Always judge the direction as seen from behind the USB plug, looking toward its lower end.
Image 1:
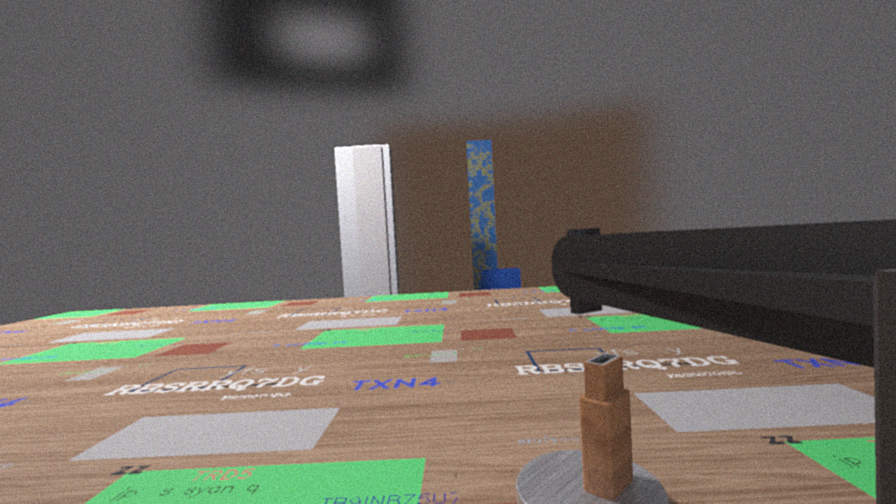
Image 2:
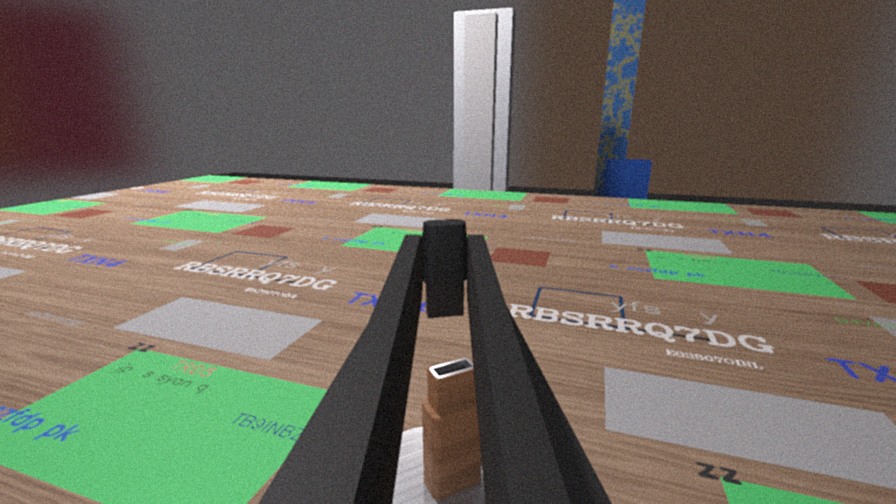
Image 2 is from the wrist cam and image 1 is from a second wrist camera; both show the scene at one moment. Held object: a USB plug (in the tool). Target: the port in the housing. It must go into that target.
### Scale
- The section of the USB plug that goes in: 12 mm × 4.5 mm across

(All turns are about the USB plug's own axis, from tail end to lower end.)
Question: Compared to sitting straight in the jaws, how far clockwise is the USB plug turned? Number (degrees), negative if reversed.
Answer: -11

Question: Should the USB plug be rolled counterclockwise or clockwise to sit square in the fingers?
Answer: clockwise
